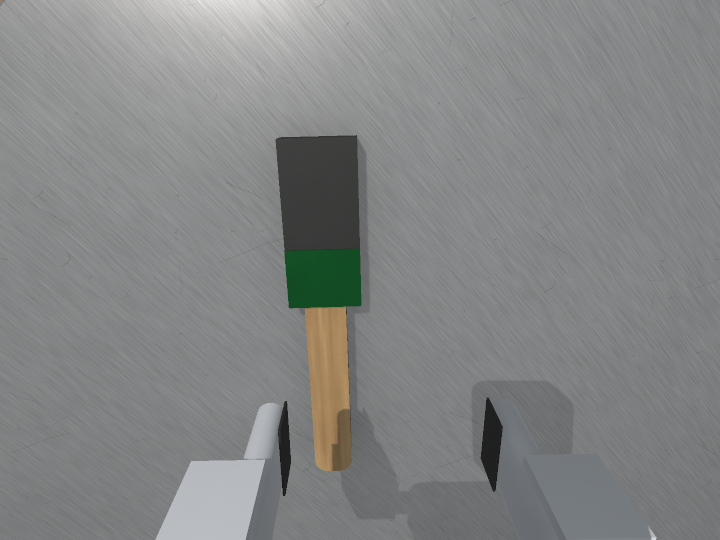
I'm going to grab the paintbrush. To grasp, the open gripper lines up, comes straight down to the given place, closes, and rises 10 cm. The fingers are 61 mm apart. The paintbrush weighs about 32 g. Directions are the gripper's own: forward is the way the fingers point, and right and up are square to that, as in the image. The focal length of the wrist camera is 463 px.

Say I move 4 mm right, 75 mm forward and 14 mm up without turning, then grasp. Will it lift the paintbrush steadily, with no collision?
No.
